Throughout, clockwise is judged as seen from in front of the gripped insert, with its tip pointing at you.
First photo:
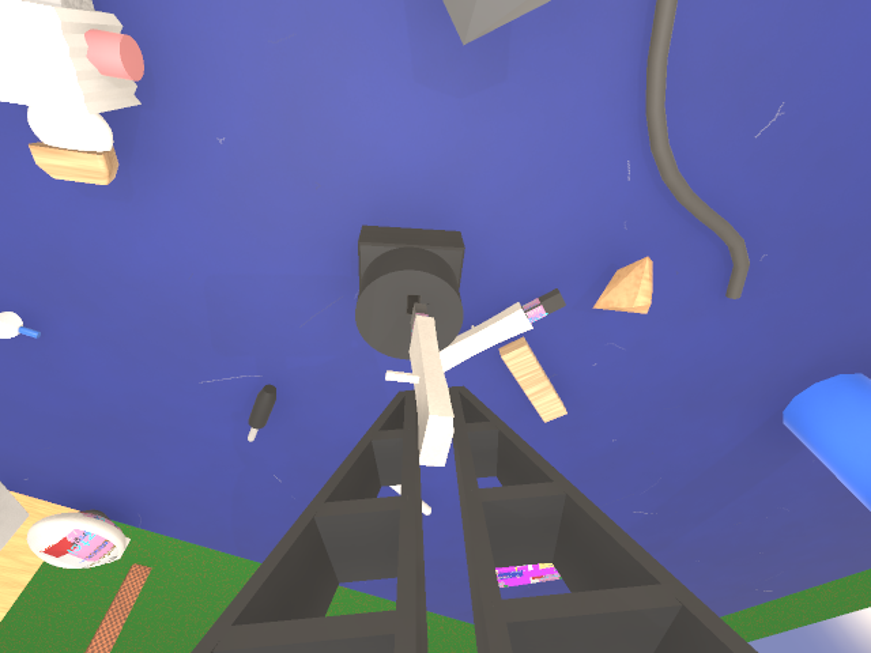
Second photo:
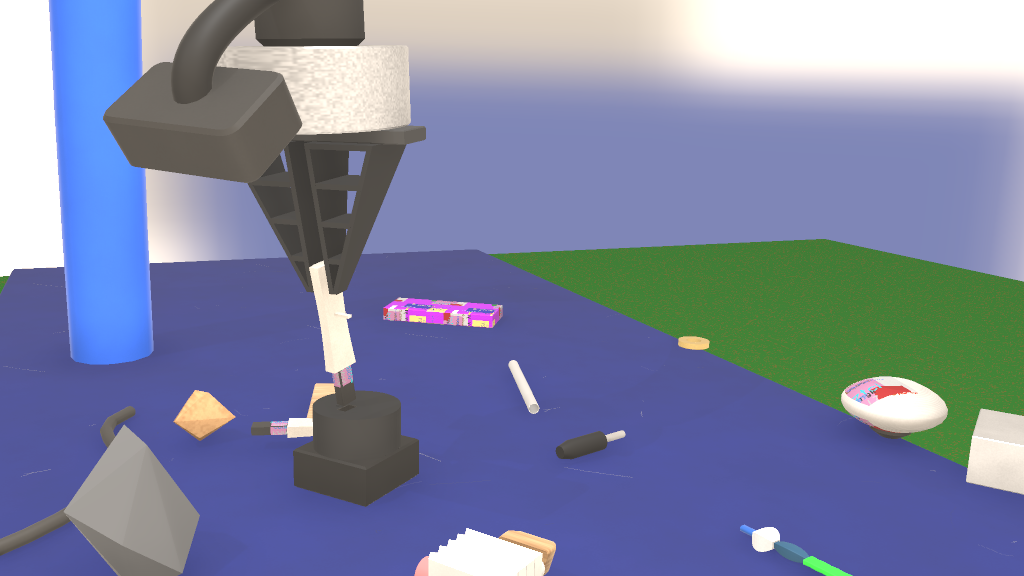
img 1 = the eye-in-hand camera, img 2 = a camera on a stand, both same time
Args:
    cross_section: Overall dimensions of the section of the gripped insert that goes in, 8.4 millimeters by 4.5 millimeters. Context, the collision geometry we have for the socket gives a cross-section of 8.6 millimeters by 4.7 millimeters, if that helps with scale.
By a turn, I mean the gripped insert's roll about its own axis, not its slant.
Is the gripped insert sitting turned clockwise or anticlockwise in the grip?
anticlockwise
